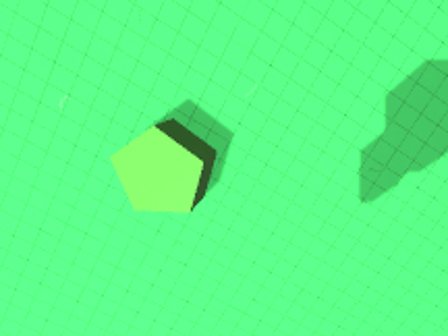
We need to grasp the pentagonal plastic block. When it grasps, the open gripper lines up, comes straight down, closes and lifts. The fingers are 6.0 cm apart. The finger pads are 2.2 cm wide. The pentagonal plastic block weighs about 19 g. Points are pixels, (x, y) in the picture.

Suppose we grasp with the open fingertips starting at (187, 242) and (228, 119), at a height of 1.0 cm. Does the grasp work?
Yes.
